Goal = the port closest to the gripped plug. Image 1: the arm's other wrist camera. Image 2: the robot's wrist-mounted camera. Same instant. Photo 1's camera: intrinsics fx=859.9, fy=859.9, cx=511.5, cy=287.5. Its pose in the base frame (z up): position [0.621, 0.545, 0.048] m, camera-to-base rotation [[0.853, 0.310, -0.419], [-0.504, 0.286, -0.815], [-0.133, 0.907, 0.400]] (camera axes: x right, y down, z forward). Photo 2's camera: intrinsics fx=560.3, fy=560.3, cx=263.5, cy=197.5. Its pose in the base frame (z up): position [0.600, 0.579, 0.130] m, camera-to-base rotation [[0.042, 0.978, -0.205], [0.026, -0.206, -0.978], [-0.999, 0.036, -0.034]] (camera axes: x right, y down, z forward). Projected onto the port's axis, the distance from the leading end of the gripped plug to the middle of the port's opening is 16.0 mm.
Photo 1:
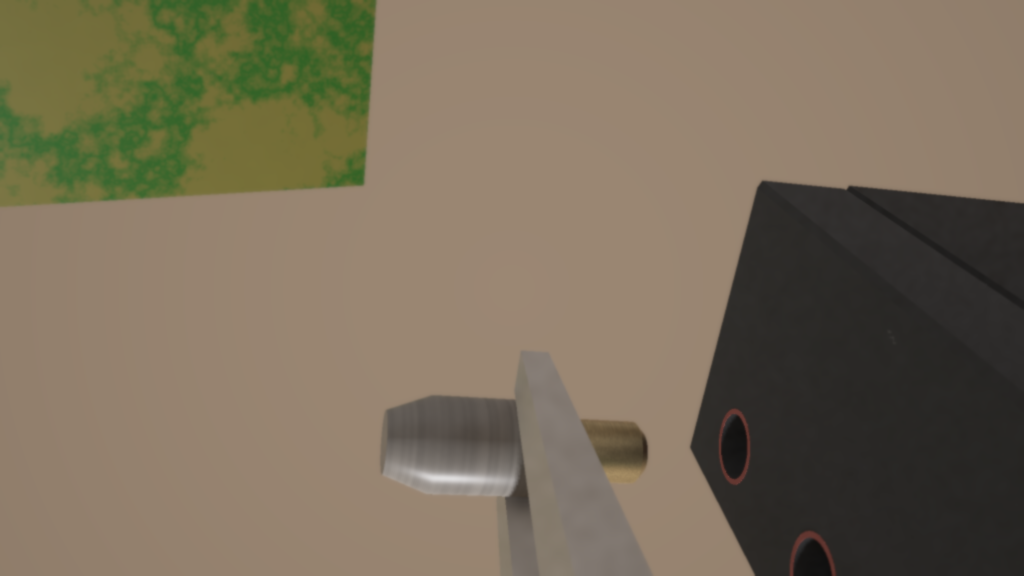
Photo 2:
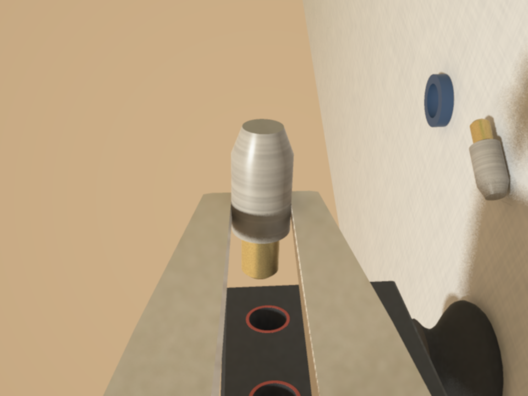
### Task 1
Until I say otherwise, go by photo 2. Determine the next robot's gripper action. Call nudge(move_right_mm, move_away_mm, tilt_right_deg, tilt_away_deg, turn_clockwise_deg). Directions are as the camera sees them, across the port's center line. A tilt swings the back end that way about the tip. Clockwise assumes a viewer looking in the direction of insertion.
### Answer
nudge(1.9, 0.4, -2, 4, 0)

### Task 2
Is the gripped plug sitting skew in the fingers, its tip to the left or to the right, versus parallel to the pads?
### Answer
Left

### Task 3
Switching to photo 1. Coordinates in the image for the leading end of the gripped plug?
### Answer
x=639, y=452

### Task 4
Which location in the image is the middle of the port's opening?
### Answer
x=734, y=446

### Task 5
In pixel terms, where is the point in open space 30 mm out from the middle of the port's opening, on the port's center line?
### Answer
x=558, y=437

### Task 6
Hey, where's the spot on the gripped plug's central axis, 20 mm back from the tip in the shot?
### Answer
x=522, y=447

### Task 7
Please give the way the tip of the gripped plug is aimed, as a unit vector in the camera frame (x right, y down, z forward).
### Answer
[0.97, 0.08, 0.23]

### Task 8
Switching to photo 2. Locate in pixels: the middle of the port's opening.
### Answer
x=267, y=318

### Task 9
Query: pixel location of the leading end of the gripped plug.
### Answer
x=259, y=271

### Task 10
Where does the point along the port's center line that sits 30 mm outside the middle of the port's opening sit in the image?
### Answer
x=266, y=224

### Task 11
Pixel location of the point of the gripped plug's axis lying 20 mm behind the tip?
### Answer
x=261, y=207

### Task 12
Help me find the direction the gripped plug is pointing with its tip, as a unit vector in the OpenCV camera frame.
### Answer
[-0.02, 0.88, 0.48]

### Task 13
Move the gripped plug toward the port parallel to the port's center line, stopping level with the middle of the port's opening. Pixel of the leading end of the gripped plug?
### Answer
x=261, y=319

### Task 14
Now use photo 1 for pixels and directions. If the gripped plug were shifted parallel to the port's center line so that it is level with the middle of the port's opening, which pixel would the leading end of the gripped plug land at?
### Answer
x=732, y=457

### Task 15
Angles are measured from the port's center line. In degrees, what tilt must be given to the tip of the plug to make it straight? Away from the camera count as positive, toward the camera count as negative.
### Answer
-4°

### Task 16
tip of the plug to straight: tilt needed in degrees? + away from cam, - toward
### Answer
-4°
